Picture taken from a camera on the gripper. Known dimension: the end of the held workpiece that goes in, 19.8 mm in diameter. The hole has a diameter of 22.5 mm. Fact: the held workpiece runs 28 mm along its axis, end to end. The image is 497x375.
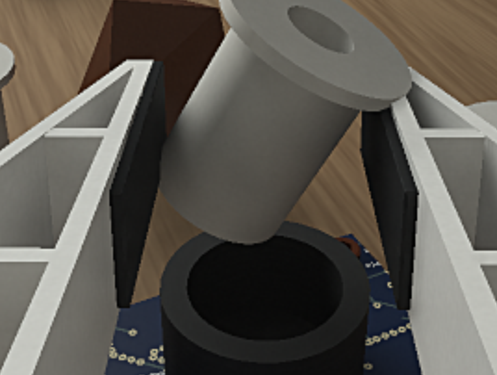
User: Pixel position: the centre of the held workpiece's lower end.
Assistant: (218, 190)

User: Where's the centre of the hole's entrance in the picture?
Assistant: (264, 283)

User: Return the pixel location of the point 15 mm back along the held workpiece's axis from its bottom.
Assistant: (269, 110)

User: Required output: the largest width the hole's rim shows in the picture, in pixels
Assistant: 156

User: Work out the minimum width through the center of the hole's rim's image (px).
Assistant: 106

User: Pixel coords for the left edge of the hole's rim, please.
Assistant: (186, 284)

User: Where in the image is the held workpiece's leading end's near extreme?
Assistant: (215, 236)

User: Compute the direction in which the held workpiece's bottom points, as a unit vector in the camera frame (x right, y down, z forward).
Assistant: [-0.47, 0.75, 0.46]

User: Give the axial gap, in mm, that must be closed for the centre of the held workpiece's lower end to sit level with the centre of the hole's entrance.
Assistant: 13.7 mm

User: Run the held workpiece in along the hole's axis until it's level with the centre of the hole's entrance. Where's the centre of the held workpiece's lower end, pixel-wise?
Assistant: (219, 266)

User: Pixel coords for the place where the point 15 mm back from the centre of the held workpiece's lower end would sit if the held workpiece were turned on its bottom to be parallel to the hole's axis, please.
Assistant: (216, 97)

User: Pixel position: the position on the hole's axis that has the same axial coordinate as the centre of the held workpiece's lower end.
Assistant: (266, 206)

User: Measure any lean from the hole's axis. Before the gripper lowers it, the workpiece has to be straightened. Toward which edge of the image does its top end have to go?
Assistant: Left

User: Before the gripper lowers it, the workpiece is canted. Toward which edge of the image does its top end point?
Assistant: Right

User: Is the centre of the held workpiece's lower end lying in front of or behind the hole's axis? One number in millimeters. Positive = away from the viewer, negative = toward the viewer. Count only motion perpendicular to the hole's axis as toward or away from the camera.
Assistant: 3.7

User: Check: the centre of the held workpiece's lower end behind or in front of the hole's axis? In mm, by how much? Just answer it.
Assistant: 3.7 mm behind

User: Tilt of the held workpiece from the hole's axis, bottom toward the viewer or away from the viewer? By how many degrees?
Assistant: 1 deg away
